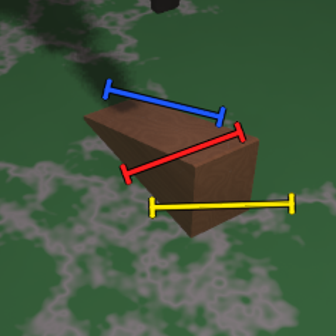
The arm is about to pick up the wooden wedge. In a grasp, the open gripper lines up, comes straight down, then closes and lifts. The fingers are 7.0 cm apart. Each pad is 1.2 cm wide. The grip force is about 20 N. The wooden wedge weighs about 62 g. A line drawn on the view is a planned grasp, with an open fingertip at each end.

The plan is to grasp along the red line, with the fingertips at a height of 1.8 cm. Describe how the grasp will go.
It's held firmly, and lifts cleanly.
